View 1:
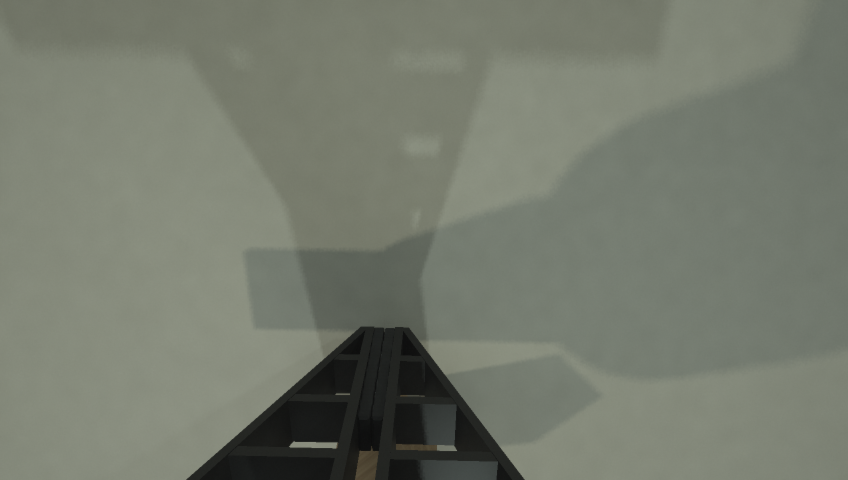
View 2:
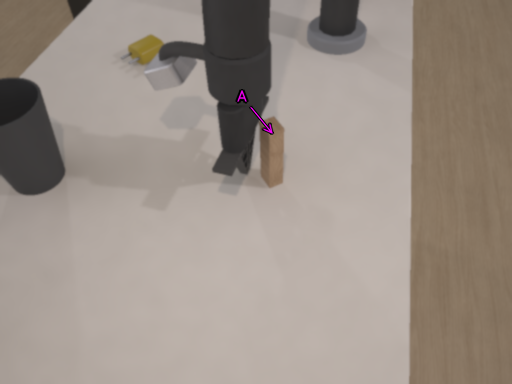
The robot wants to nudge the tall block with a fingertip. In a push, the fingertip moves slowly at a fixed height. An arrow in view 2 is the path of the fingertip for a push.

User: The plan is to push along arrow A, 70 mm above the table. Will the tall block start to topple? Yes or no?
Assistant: Yes
